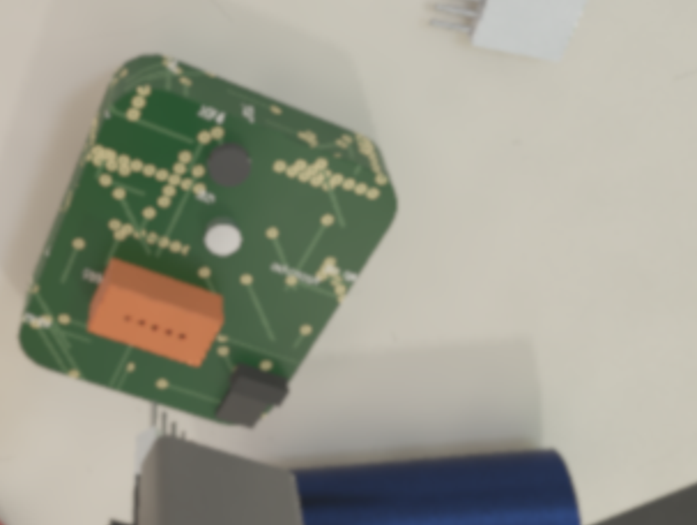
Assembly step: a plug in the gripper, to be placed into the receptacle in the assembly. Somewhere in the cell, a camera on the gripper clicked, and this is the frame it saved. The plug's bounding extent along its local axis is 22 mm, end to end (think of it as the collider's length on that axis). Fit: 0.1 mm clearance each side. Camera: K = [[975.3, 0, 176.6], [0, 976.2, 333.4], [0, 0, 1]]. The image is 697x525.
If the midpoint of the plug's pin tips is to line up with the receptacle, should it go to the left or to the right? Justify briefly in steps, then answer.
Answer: Tip at x=173, y=423, receptacle at x=155, y=327
Gap along the axis ≈ 22.9 mm
Pushed straight in, it lands at x=174, y=333
Its miss has a component of 19.7 px to the right
Scale that way ≈ 5.73 px/mm
Offset = 19.7 / 5.73 = 3.4 mm
So: left

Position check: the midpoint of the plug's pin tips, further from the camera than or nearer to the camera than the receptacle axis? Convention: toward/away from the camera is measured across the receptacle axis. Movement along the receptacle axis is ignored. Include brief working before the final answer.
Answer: Tip at x=173, y=423, receptacle at x=155, y=327
Gap along the axis ≈ 22.9 mm
Pushed straight in, it lands at x=174, y=333
Its miss has a component of 5.1 px further from the camera
Scale that way ≈ 4.54 px/mm
Offset = 5.1 / 4.54 = 1.1 mm
So: further

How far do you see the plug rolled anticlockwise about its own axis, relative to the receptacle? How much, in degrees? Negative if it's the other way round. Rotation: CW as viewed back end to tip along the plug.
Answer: -31
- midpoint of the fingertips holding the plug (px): x=190, y=516
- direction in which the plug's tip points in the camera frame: [0.01, -0.62, 0.79]
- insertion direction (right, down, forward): [0.00, -0.61, 0.79]
